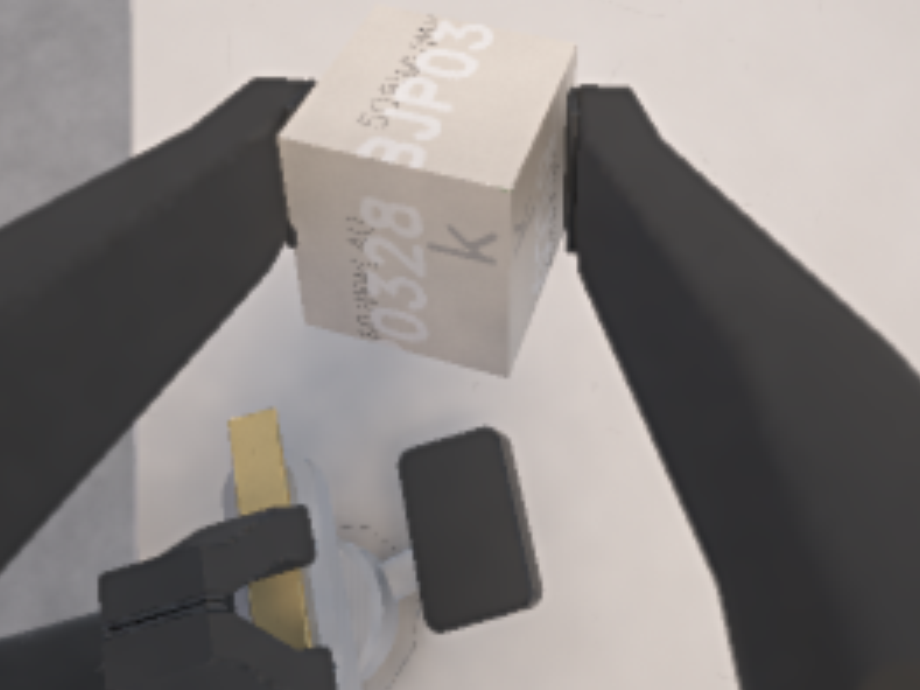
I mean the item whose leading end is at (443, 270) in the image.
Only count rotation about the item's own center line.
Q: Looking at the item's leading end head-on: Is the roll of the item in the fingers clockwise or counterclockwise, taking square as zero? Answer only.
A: counterclockwise
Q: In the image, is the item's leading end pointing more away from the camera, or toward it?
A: away
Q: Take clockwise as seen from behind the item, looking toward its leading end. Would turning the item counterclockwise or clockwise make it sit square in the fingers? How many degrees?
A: 16° counterclockwise
